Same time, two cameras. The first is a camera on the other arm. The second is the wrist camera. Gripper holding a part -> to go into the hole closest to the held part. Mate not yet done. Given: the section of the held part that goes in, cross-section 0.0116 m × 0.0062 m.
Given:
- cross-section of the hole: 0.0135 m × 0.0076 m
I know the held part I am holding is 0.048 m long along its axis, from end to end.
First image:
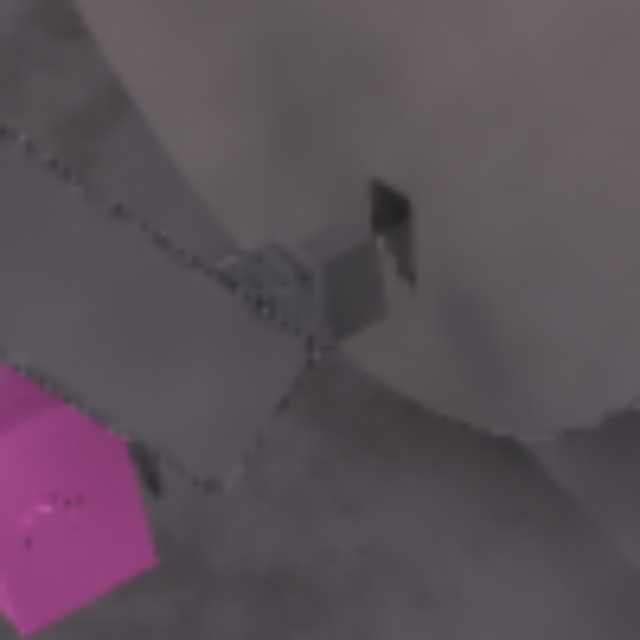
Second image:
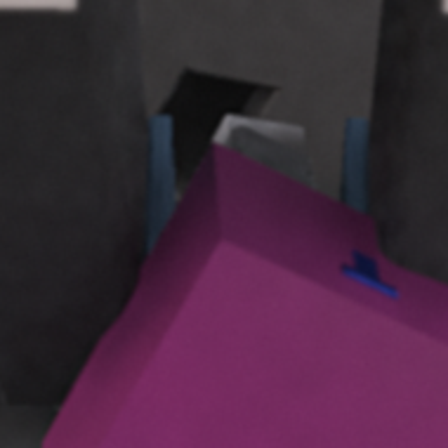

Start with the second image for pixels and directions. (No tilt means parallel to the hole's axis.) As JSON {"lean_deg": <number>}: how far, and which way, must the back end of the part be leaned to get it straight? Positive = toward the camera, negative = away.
{"lean_deg": 2}
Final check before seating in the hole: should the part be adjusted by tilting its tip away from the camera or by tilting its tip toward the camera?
It should be adjusted by tilting its tip 2° away from the camera.
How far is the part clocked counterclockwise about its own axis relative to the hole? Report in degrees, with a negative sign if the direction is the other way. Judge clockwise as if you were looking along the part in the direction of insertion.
3
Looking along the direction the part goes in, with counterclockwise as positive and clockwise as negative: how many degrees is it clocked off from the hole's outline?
3°
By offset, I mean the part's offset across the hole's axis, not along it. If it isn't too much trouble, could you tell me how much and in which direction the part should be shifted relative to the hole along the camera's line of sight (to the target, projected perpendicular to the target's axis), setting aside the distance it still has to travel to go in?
1.1 mm toward the camera
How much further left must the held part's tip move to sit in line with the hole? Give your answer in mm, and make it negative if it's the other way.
3.2
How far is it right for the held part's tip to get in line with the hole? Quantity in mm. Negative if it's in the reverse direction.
-3.2
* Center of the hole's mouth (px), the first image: x=391, y=227
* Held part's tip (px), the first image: x=366, y=259
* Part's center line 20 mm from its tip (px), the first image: x=200, y=347
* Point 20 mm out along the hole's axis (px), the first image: x=226, y=306
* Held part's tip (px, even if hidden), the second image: x=237, y=165
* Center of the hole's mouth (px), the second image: x=198, y=133
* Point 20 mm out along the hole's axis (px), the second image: x=201, y=226
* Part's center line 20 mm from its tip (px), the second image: x=249, y=271
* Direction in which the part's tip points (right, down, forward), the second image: [-0.05, -0.55, 0.84]
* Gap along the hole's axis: 5.1 mm
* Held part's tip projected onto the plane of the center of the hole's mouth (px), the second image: x=236, y=143
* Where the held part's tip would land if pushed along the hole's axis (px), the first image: x=408, y=239
